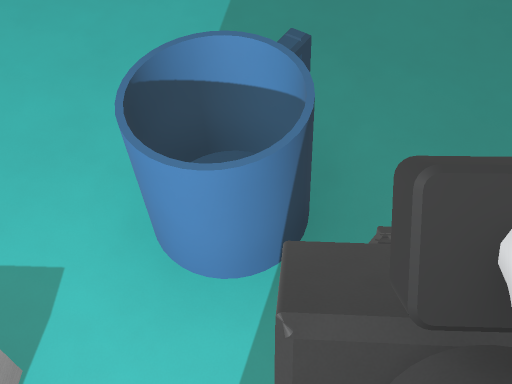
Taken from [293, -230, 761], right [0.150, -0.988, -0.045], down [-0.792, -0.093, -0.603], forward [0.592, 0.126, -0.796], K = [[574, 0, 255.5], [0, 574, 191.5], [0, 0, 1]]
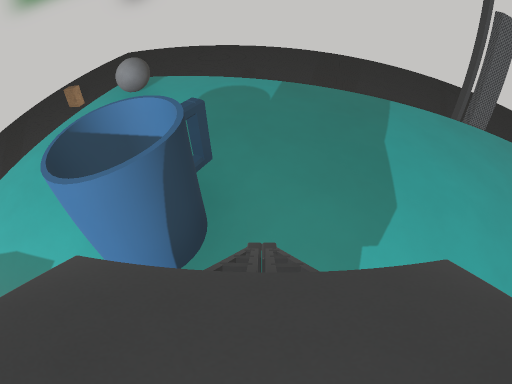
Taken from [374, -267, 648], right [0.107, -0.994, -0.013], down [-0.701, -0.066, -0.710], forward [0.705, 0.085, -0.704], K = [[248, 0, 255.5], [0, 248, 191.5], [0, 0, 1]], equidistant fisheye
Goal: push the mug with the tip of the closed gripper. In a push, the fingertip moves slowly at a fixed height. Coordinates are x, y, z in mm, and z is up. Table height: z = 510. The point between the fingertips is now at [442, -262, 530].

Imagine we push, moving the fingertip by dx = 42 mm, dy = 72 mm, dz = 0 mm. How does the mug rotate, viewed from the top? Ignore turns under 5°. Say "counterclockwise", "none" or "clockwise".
counterclockwise
